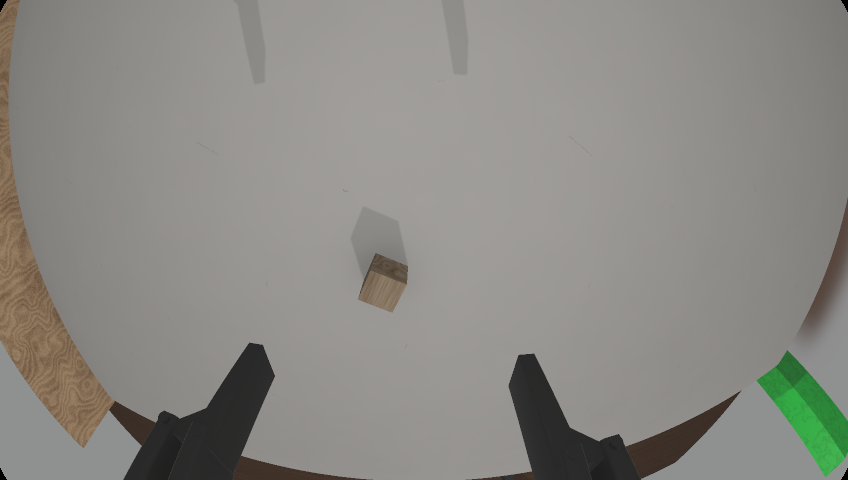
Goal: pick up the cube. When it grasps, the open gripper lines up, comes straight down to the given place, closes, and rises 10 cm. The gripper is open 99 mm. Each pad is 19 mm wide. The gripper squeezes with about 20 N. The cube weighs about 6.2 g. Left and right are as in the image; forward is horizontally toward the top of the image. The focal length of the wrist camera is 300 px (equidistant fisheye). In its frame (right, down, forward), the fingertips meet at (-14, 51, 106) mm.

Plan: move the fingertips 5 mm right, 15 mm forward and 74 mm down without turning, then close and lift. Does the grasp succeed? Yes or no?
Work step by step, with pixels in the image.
Open fingertips: (320, 251) and (491, 255)
Their height above the table: 13 mm
Way in: clear.
The fingers overlap it by 9 mm from their tips.
They only catch its edge, so the first finger pushes it aside.
Answer: No

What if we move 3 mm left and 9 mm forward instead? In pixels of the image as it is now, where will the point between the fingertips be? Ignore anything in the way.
(376, 358)

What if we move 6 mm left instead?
(371, 373)
